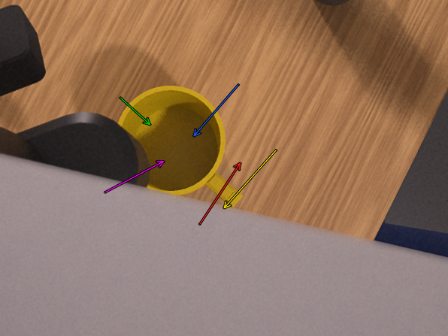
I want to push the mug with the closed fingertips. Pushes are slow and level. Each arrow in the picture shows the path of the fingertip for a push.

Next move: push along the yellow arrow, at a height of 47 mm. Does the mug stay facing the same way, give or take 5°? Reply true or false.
false
